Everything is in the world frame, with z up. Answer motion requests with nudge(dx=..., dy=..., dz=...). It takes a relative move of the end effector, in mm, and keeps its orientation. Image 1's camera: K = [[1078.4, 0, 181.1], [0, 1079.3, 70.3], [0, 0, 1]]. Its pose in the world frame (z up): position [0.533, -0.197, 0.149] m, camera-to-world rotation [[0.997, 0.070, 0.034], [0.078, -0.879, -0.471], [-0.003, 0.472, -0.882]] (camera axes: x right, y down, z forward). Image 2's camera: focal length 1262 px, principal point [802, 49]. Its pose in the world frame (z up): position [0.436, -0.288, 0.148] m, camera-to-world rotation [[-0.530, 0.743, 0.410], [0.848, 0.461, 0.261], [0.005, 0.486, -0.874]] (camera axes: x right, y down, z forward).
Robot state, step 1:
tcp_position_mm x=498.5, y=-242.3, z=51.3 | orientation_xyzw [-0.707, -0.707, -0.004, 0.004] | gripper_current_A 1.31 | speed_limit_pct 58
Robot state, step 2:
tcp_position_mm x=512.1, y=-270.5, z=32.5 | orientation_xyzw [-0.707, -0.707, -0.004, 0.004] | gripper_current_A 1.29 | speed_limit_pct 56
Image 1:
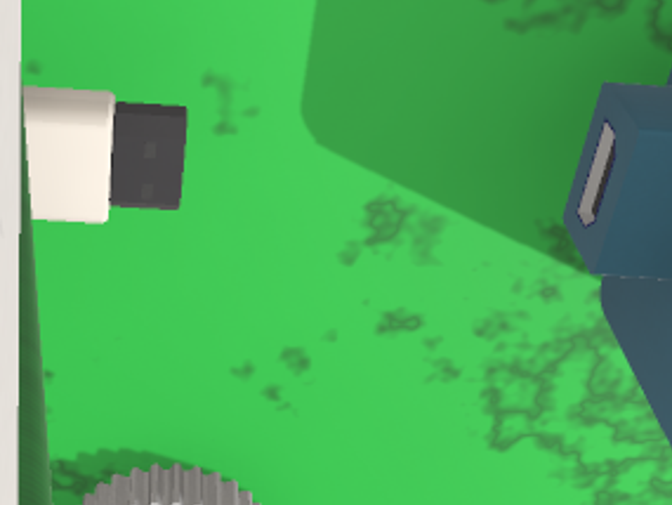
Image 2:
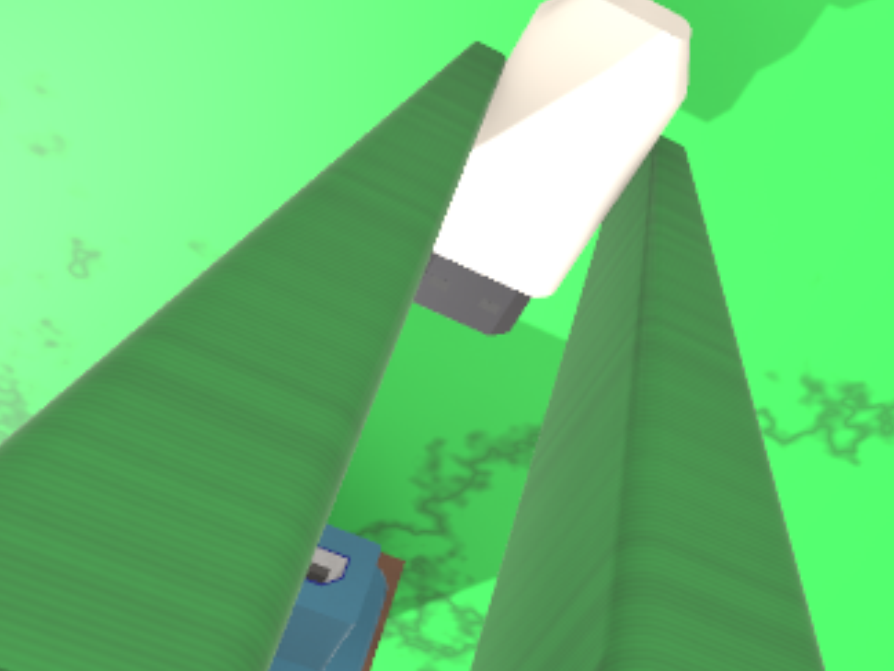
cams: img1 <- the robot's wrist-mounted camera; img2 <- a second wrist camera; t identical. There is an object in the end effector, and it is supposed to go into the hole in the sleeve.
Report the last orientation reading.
[-0.707, -0.707, -0.004, 0.004]
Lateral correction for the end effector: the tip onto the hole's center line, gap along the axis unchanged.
nudge(dx=0.0, dy=-0.1, dz=-3.1)
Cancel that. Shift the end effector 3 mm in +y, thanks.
nudge(dx=0.0, dy=3.0, dz=0.0)
